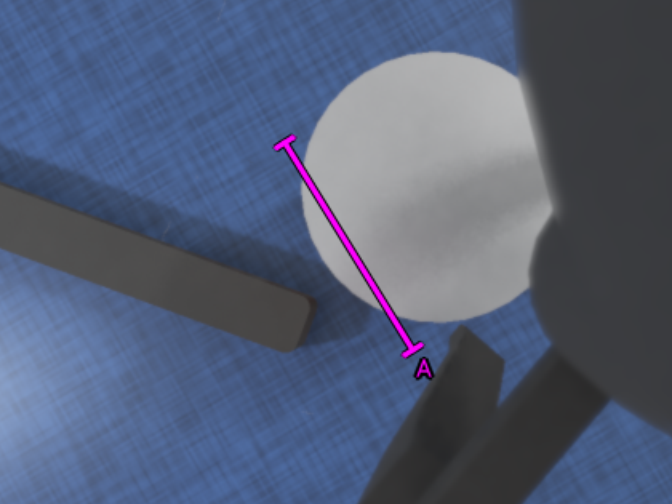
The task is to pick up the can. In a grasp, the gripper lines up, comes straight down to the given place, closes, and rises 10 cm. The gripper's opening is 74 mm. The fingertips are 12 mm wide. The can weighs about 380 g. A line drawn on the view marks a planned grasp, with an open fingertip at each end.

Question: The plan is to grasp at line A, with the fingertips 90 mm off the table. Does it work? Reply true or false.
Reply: false
